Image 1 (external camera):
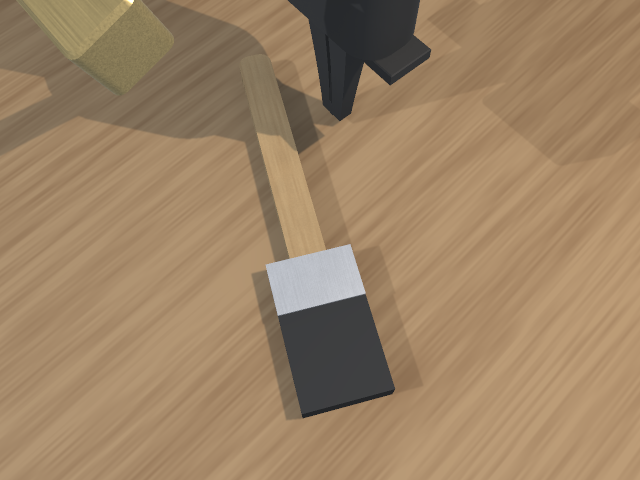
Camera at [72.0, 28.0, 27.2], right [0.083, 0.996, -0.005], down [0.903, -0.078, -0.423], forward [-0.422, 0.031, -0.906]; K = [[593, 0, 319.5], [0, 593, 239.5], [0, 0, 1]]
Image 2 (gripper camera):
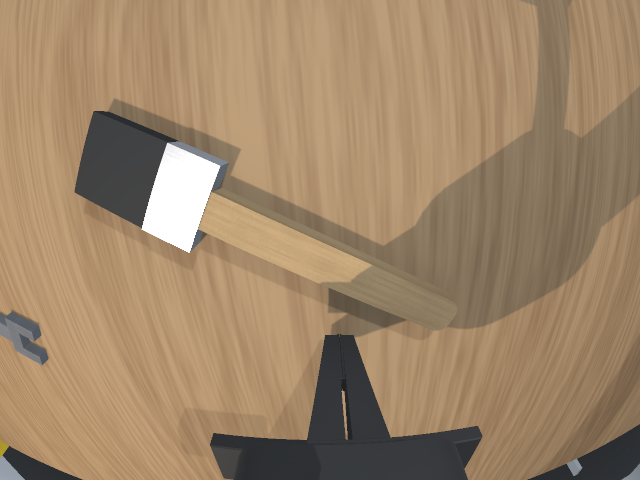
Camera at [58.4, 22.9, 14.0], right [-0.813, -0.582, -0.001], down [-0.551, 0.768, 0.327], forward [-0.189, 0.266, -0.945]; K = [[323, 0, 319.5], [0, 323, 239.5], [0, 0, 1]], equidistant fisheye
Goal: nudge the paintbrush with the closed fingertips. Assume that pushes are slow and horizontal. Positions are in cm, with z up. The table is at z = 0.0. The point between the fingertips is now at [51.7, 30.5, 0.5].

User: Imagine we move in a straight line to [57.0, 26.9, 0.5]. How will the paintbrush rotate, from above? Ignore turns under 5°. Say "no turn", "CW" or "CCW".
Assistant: CCW
